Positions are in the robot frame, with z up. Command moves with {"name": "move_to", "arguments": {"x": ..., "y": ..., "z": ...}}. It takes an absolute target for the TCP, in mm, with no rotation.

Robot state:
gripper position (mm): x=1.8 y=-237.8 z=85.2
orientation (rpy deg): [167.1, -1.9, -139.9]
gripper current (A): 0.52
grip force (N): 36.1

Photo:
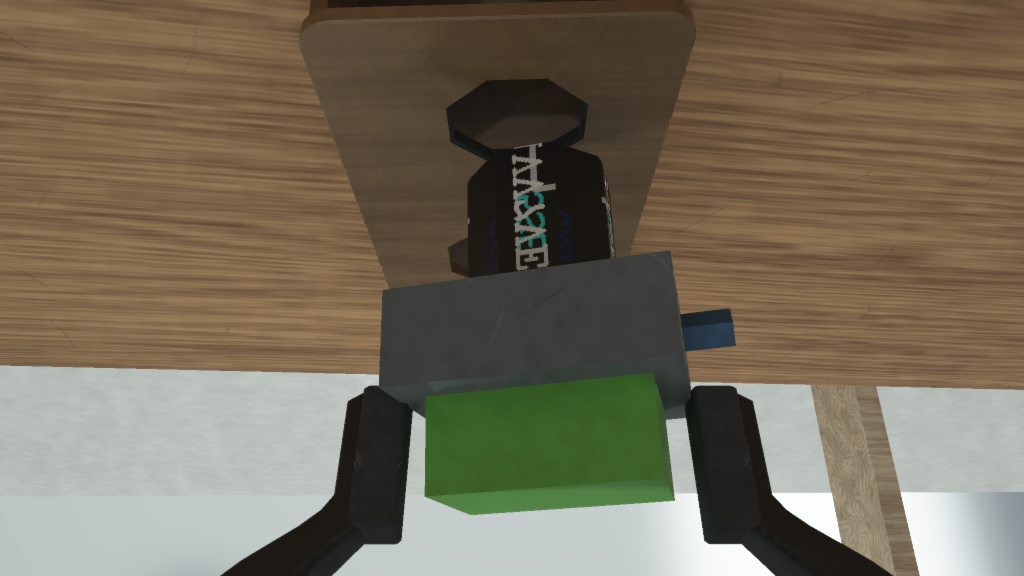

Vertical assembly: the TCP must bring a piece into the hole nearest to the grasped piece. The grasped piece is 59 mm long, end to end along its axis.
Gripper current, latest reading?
0.52 A
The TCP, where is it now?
x=1.8 y=-237.8 z=85.2
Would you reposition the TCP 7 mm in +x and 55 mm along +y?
{"name": "move_to", "arguments": {"x": 8.8, "y": -182.8, "z": 85.2}}
